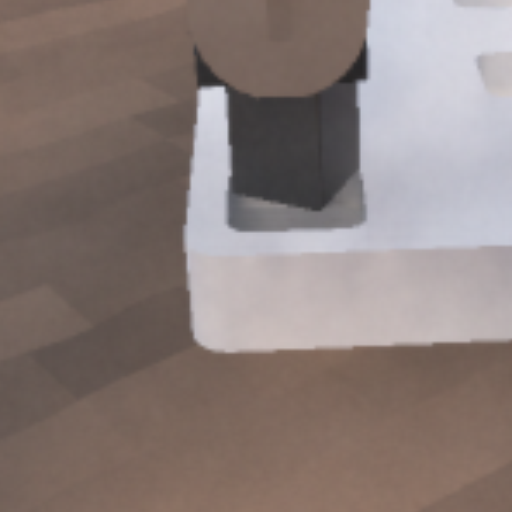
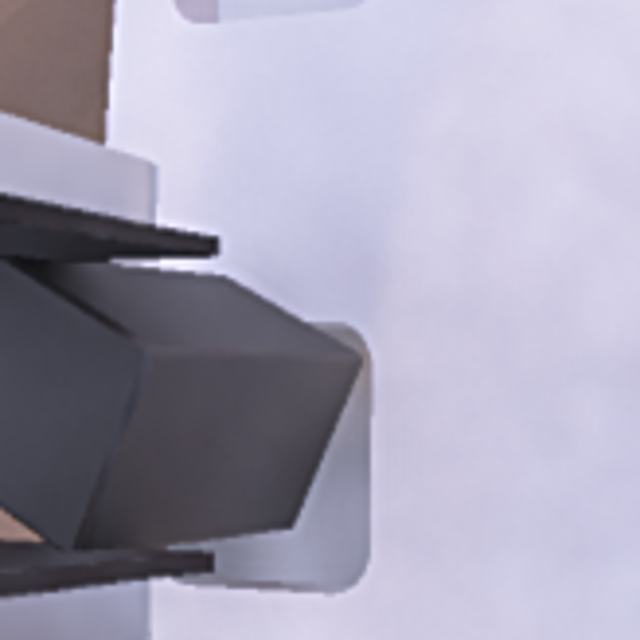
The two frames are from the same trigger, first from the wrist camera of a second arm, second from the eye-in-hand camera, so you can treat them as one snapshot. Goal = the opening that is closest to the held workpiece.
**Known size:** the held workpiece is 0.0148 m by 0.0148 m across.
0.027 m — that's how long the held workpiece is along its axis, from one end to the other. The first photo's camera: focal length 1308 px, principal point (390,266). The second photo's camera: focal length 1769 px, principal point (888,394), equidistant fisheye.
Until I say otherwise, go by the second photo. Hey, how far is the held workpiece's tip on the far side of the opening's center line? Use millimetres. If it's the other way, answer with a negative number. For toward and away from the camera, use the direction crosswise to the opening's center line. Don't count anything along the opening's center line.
0
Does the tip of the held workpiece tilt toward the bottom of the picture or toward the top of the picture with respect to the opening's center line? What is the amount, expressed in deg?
up, 1°
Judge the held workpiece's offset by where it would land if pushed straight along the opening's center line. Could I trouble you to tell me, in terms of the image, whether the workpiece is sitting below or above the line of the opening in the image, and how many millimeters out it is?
Above, 4 mm
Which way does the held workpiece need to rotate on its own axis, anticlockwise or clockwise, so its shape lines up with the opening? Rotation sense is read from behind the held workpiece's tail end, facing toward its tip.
anticlockwise
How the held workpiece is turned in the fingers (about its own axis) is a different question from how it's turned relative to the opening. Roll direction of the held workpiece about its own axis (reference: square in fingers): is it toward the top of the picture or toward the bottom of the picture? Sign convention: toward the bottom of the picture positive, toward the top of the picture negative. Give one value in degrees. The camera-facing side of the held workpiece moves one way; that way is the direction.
26
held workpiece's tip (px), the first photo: (296,181)
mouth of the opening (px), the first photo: (295,196)
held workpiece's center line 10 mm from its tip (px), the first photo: (294,121)
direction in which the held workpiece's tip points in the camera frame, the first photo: [-0.01, 0.84, 0.54]
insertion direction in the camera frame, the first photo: [0.00, 0.86, 0.52]
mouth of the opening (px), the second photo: (256,456)
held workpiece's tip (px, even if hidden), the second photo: (257,401)
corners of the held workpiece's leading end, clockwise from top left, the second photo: (225,280), (362,359), (292,525), (160,440)
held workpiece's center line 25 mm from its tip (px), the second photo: (54,403)
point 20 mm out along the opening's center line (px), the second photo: (100,457)
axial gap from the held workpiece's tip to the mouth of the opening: 0 mm
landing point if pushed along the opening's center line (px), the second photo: (260,401)
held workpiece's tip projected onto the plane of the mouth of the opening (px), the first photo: (297,184)
